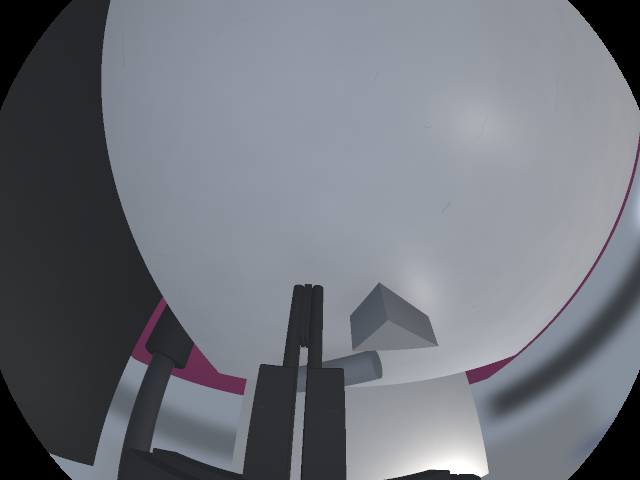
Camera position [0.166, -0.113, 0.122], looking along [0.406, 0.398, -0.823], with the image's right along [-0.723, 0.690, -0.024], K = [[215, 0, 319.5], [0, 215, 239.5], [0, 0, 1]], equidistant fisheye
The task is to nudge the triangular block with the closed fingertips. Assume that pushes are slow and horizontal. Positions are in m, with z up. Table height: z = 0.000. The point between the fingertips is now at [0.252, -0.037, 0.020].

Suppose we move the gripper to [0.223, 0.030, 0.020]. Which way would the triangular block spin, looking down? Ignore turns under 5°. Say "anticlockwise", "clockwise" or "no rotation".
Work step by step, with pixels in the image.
The push goes from [308, 290] to [392, 312].
In the image, it goes mostly right.
The center of mass is at [392, 323].
The push's line passes above the center of mass.
Pushing right, above the center of mass, turns it clockwise.
Answer: clockwise
